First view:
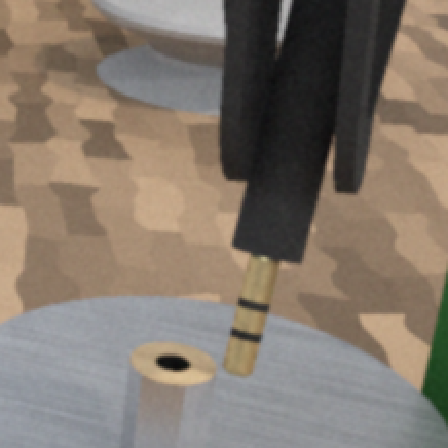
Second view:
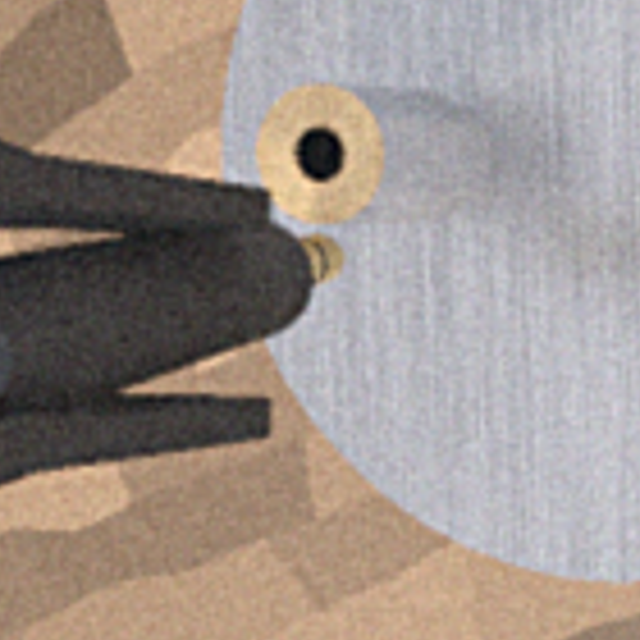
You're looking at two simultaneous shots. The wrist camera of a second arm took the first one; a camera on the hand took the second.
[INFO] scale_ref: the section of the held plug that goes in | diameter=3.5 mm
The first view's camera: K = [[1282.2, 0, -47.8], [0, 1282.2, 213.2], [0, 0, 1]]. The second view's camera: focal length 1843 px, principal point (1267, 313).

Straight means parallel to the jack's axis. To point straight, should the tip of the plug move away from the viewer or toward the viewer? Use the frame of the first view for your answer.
away
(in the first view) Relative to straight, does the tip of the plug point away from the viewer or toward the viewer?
toward
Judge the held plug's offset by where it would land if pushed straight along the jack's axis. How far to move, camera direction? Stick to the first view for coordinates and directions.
1 mm away from the camera.
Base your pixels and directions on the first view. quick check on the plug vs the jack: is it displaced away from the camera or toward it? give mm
toward the camera, 1 mm
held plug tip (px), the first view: (236, 373)
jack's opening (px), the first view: (173, 363)
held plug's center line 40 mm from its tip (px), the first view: (323, 25)
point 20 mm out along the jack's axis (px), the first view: (193, 203)
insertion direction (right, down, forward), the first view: [-0.04, 0.92, 0.39]
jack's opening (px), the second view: (320, 154)
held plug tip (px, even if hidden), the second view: (320, 257)
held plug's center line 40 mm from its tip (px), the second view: (50, 330)
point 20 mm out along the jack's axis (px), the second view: (97, 150)
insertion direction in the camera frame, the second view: [0.16, -0.07, 0.98]
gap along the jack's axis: 1 mm
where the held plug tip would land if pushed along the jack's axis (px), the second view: (325, 257)
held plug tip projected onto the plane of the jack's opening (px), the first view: (235, 377)
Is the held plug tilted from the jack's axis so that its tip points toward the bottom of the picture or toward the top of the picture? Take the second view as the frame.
up
